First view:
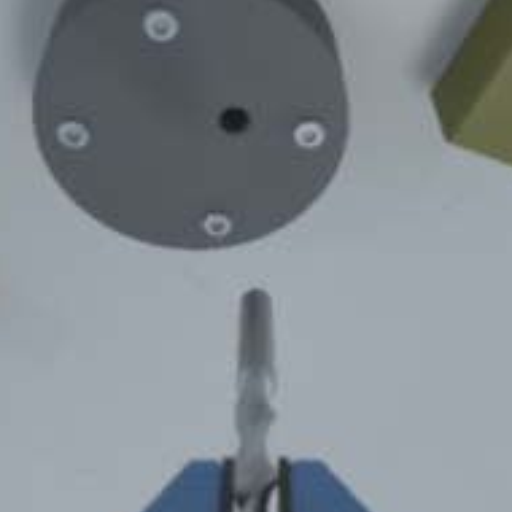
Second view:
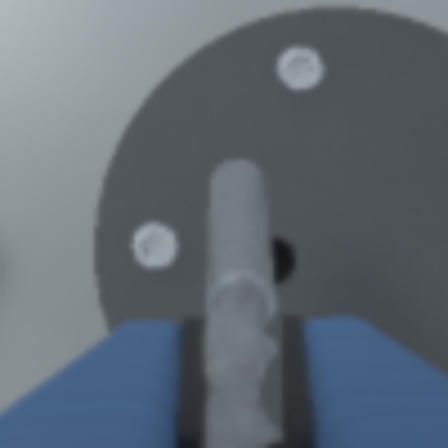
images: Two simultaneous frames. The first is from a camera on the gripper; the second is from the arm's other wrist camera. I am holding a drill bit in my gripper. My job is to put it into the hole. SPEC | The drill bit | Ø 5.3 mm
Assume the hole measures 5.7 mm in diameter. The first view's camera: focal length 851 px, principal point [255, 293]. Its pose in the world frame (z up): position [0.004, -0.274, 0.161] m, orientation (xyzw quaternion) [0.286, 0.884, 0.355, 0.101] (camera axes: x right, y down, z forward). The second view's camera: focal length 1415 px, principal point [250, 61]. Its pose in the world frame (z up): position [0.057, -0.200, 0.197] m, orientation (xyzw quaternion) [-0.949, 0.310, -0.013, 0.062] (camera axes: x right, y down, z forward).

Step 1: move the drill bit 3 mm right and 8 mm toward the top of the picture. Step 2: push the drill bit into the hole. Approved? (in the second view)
Not yet. That move goes the wrong way. Swing the drill bit's tail end 21.3 degrees toward the top of the picture, pivoting on its leading end. Move the drill bit 3 mm right and 8 mm toward the bottom of the picture. Then guide it straight in.
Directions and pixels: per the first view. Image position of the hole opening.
[233, 121]
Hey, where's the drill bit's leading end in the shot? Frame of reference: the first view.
[256, 302]
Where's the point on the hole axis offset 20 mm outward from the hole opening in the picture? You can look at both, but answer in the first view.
[234, 183]
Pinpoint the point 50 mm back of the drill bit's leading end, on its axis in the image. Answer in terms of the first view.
[256, 480]
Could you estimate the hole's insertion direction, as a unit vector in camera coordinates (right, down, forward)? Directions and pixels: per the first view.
[-0.02, -0.69, 0.73]
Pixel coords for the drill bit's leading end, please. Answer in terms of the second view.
[238, 184]
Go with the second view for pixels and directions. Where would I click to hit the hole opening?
[272, 261]
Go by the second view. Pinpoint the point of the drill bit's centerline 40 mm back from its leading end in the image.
[242, 373]
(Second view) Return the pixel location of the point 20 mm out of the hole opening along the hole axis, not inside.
[273, 264]
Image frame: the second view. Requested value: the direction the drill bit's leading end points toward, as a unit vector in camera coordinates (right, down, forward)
[-0.02, -0.24, 0.97]
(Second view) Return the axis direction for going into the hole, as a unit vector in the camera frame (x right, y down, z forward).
[0.01, 0.13, 0.99]
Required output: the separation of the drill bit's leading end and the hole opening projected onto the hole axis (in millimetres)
42 mm
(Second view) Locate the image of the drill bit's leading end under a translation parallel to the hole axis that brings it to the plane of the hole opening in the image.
[245, 197]
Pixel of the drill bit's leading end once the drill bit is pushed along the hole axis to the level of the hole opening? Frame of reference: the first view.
[250, 156]
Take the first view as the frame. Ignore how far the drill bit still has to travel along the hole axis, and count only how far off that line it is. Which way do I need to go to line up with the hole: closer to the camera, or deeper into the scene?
Closer to the camera.
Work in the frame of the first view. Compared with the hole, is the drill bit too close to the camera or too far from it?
Too far
